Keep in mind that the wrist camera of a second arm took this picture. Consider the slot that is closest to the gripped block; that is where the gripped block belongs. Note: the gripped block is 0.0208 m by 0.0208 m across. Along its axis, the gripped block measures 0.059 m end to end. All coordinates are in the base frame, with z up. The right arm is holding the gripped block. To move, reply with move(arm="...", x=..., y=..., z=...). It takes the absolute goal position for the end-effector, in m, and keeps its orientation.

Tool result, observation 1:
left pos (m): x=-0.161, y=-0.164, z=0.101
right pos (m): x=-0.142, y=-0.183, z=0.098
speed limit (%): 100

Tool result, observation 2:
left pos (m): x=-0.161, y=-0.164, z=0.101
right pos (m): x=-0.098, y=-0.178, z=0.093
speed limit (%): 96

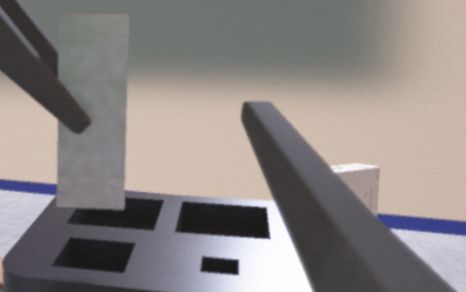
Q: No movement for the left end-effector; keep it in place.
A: move(arm="left", x=-0.161, y=-0.164, z=0.101)
